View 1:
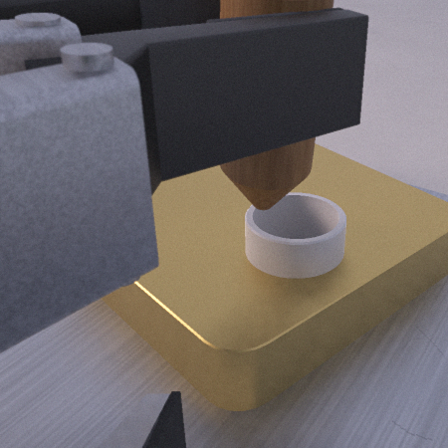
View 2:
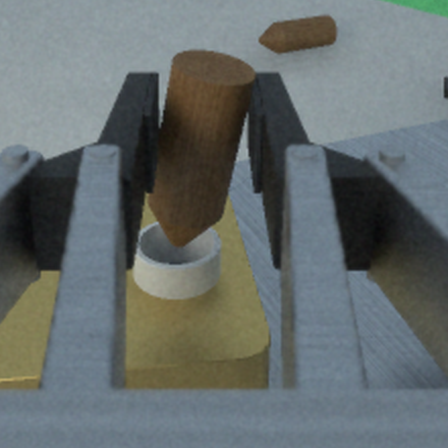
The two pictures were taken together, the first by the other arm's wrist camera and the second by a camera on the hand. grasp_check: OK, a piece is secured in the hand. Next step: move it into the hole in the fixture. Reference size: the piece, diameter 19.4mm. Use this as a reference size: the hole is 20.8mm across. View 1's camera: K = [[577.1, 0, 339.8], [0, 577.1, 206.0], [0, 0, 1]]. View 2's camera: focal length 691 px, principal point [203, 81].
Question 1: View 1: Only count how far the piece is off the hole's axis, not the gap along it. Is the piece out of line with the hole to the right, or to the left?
left

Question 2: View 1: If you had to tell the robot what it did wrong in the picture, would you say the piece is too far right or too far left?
I'd say it's too far left.

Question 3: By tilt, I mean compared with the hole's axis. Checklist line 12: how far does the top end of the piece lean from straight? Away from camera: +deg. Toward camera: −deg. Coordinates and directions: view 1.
-10°

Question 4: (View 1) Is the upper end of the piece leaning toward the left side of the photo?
No

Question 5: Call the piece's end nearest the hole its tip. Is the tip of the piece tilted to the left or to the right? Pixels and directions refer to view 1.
The tip is tilted to the left.

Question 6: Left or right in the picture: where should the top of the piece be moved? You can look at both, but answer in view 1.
Left

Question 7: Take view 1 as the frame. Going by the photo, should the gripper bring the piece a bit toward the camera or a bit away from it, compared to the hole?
A bit away from the camera, 6 mm.
